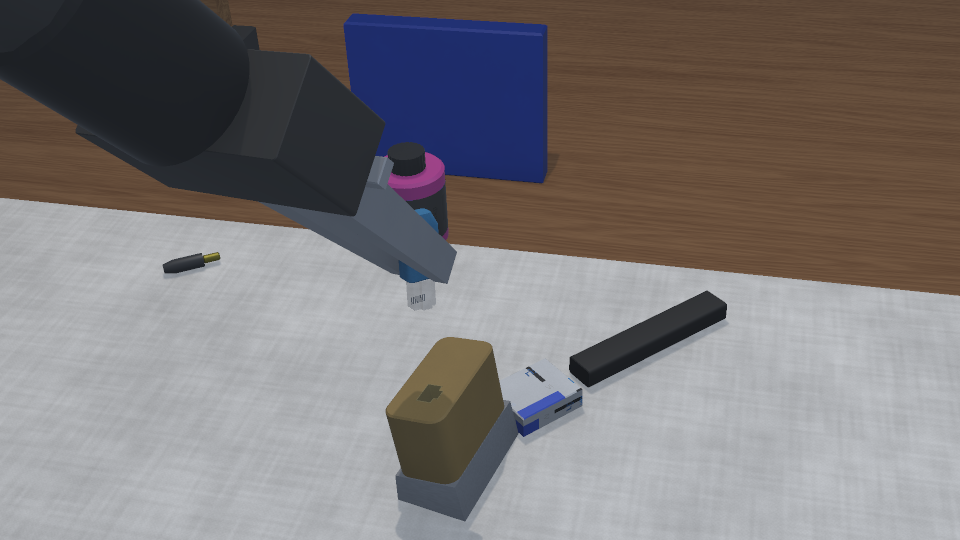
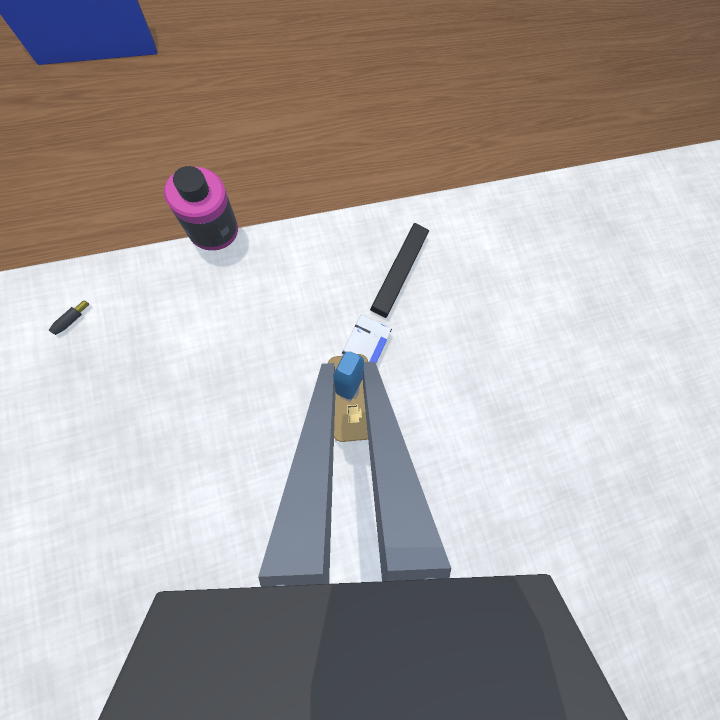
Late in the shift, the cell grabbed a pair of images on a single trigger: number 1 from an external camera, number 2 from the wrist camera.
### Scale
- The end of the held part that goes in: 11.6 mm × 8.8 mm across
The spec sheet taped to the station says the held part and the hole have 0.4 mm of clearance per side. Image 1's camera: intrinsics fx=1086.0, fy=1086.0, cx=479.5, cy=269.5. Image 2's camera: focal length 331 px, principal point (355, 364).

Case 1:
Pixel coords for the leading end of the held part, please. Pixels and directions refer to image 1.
(421, 305)
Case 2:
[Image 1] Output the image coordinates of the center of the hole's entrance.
(429, 393)
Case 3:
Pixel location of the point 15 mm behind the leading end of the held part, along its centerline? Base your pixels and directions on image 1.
(420, 276)
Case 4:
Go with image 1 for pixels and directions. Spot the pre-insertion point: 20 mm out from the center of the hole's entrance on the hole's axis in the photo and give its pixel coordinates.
(421, 360)
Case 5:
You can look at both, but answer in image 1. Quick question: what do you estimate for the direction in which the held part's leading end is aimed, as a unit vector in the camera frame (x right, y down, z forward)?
[0.03, 0.93, 0.37]
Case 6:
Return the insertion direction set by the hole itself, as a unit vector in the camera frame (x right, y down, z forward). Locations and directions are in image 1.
[0.17, 0.84, 0.52]
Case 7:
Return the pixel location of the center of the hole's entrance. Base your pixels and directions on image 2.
(353, 413)
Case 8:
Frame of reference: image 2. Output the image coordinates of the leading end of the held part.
(349, 392)
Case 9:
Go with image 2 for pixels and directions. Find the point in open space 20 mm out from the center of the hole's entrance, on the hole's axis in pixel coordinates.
(352, 412)
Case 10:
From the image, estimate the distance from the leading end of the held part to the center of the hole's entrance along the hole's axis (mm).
44.0 mm
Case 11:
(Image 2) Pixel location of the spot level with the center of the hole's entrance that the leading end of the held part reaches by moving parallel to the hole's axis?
(352, 399)
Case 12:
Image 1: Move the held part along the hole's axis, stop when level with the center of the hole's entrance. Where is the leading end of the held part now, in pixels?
(439, 379)
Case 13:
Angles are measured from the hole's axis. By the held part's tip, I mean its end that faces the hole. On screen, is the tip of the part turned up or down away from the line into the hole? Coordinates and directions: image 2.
down
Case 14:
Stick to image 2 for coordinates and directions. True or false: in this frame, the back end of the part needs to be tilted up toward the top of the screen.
False
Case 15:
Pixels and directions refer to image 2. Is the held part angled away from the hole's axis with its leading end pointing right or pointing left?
Left
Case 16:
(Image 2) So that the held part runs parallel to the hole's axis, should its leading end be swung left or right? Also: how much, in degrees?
Right, 2°
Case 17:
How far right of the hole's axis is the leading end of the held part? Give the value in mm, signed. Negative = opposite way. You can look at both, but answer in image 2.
-0.8
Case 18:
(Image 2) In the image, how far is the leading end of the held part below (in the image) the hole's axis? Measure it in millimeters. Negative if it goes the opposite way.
-10.8
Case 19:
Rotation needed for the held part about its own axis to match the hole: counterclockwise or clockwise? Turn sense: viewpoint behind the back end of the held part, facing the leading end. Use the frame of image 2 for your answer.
Counterclockwise
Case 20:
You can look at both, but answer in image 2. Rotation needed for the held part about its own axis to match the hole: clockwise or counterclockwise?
Counterclockwise
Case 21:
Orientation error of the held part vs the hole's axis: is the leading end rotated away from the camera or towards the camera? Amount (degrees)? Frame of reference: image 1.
Towards, 8°
